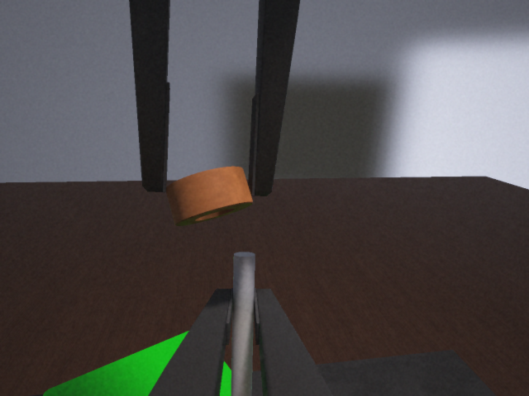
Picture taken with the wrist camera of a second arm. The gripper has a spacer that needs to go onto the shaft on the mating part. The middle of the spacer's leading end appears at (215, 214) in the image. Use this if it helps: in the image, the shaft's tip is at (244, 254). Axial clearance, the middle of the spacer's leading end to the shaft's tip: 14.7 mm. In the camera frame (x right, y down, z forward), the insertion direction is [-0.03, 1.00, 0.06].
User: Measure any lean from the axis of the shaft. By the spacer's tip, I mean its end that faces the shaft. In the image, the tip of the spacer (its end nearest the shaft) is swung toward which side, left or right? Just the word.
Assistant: right

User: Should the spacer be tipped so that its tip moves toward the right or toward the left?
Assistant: Its tip should move toward the left.

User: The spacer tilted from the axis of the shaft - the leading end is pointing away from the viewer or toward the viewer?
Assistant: Toward

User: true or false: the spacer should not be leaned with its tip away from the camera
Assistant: false

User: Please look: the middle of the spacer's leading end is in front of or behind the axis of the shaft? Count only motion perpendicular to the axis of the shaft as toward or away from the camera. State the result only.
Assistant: In front
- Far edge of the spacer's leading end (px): (219, 217)
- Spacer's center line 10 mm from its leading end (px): (206, 183)
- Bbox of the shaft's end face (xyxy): [233, 251, 255, 256]
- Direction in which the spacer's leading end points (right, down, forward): [0.29, 0.95, -0.10]
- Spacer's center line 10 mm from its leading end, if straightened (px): (215, 181)
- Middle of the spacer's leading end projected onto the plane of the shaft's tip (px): (214, 262)
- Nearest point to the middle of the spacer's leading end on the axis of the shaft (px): (245, 211)
